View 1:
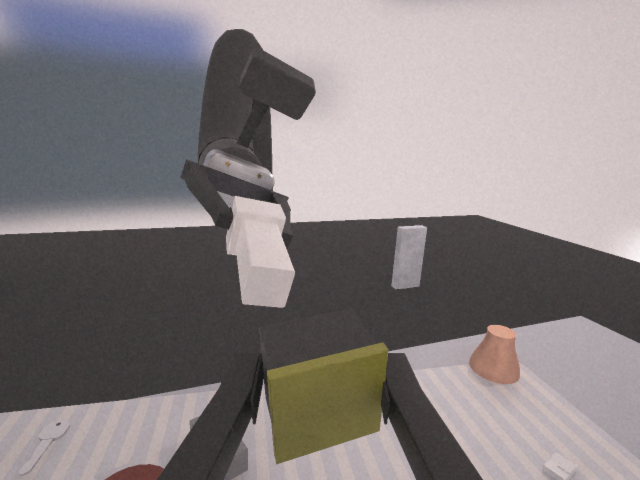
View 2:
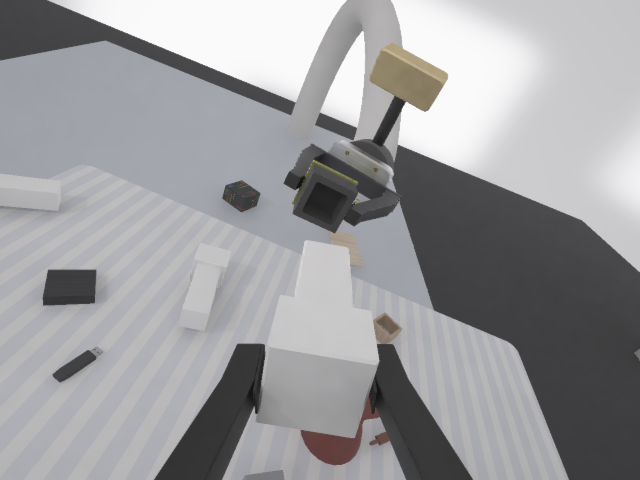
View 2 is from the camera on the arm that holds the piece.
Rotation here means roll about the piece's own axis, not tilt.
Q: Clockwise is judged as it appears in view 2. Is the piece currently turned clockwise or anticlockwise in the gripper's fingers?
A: Clockwise
